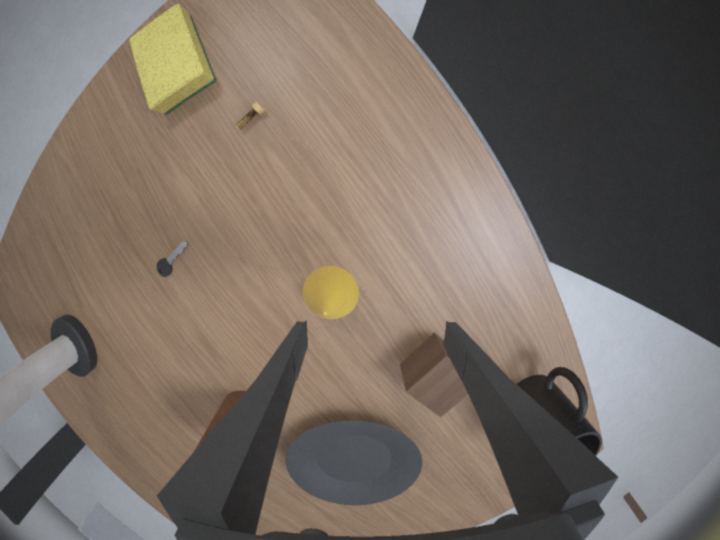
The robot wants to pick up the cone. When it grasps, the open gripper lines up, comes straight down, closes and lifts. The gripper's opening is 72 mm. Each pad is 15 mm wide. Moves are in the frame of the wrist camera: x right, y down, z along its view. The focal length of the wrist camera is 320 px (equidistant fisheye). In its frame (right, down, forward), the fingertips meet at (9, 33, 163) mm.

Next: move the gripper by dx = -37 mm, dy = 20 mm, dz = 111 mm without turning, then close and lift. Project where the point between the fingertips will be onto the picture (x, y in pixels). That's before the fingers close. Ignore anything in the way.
(327, 330)

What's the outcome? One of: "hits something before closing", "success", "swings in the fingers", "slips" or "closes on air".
closes on air
